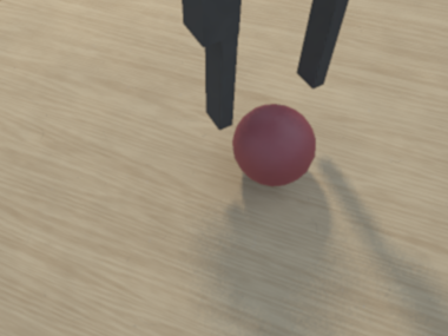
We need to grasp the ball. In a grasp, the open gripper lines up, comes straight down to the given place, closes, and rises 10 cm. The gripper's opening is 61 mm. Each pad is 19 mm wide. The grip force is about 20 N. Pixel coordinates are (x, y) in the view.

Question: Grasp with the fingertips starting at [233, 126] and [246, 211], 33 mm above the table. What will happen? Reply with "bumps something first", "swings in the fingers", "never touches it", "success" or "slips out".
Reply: bumps something first
